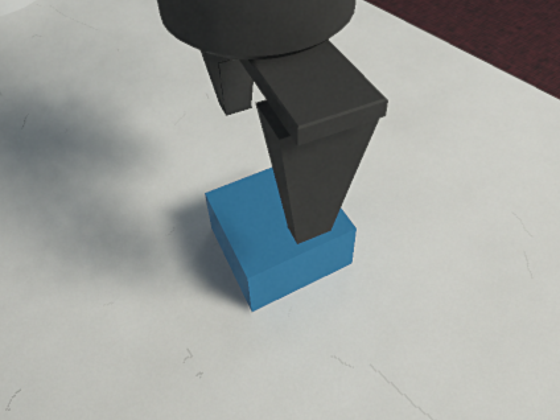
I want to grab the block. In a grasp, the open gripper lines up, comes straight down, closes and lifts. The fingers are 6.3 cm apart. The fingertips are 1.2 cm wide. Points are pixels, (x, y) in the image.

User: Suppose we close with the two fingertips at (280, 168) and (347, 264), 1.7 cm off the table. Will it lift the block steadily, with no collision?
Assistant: Yes.
